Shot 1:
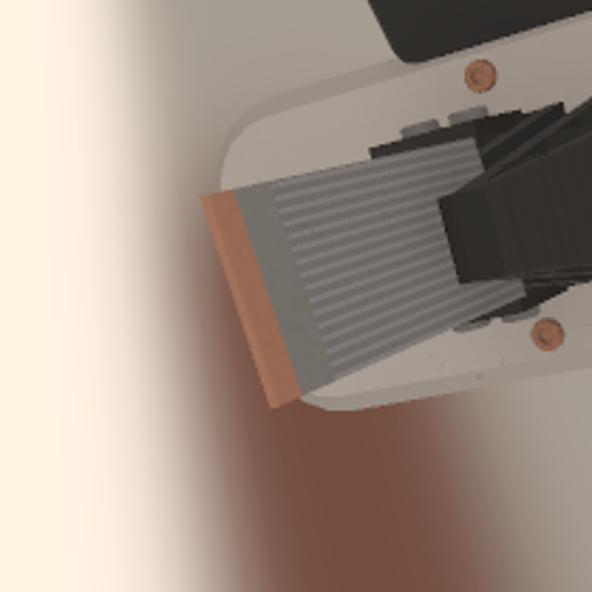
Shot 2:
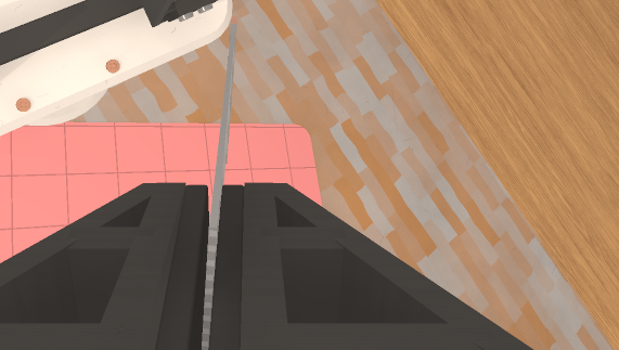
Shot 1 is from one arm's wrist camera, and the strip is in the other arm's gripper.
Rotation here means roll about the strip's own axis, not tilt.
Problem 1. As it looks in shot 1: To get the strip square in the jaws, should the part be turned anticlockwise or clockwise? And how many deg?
clockwise, 5°
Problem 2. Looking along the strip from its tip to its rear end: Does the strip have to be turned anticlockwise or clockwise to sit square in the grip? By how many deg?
clockwise, 5°
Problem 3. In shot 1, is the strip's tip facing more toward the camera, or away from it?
toward
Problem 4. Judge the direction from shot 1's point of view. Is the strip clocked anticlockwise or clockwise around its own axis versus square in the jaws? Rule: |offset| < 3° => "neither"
anticlockwise
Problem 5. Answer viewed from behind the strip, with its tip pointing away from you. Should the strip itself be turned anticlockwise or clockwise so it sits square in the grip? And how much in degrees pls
anticlockwise, 5°
